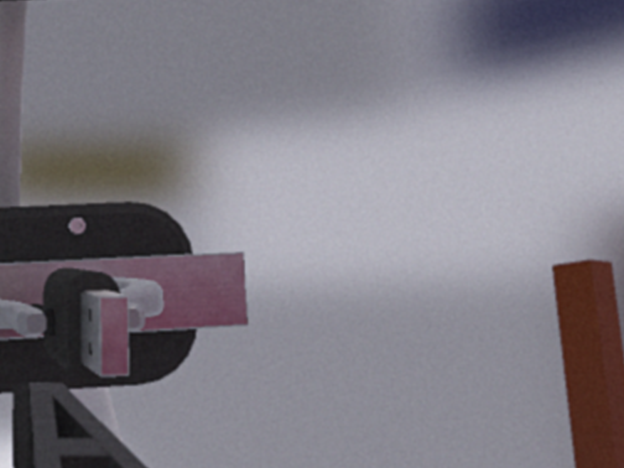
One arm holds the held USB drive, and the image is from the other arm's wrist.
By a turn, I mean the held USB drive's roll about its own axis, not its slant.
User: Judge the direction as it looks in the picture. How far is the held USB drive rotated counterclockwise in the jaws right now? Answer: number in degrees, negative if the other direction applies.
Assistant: -2.0
